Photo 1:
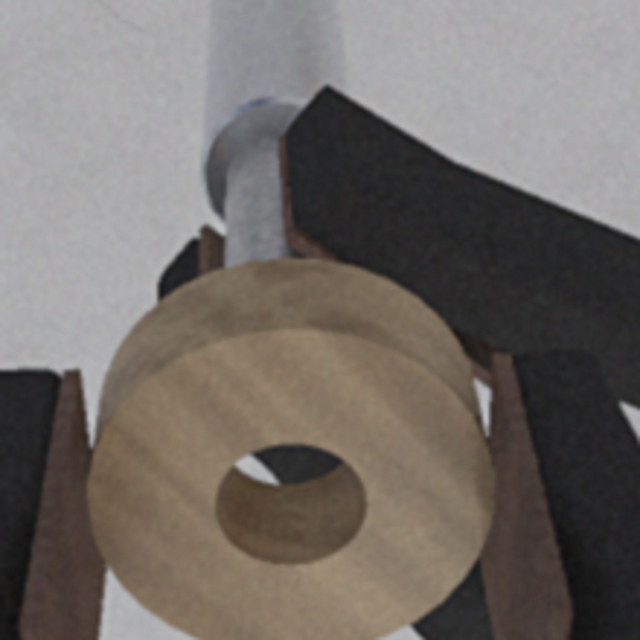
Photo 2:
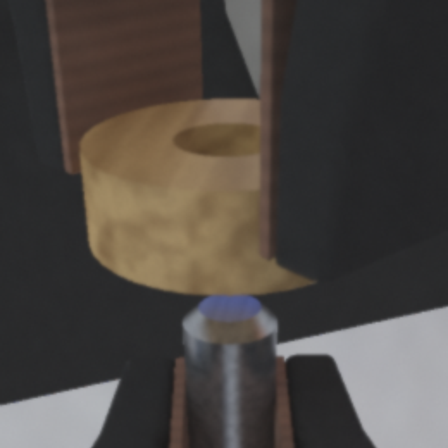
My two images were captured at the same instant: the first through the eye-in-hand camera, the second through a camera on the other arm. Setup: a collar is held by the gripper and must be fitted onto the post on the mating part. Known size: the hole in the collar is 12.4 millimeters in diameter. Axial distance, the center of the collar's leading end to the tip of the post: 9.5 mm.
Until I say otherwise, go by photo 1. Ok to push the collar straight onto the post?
Yes. It's lined up and straight, so push it straight on.
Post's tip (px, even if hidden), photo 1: (286,368)
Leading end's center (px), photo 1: (288,427)
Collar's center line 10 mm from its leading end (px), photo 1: (290,496)
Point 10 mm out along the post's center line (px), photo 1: (288,430)
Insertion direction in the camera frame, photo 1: [-0.01, -0.63, 0.78]
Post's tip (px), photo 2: (229,307)
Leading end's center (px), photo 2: (228,235)
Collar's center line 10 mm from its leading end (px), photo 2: (227,151)
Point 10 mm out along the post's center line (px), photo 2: (228,231)
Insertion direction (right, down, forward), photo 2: [0.01, 0.82, 0.57]
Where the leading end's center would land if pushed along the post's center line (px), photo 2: (229,307)
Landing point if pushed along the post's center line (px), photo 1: (286,368)
